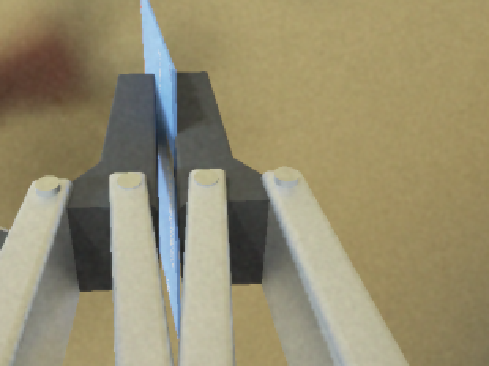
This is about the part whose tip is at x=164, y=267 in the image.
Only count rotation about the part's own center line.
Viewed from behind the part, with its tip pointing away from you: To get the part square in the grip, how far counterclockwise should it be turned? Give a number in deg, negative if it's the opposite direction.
-8
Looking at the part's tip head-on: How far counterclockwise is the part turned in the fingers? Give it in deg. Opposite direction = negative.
-8
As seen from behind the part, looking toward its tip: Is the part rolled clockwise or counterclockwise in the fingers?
Counterclockwise
